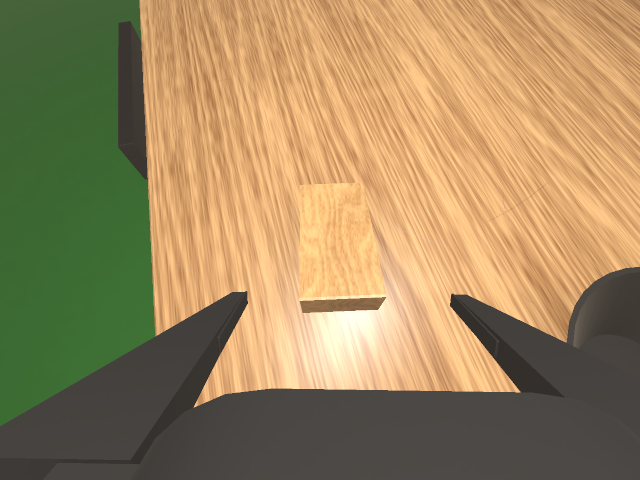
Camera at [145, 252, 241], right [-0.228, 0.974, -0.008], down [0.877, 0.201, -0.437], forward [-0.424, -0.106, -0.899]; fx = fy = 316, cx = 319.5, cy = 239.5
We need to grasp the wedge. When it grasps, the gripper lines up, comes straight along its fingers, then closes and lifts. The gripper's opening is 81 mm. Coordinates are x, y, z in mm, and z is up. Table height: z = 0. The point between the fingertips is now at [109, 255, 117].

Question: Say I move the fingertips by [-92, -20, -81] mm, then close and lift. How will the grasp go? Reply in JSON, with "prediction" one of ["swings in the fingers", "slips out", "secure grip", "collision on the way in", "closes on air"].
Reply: {"prediction": "closes on air"}
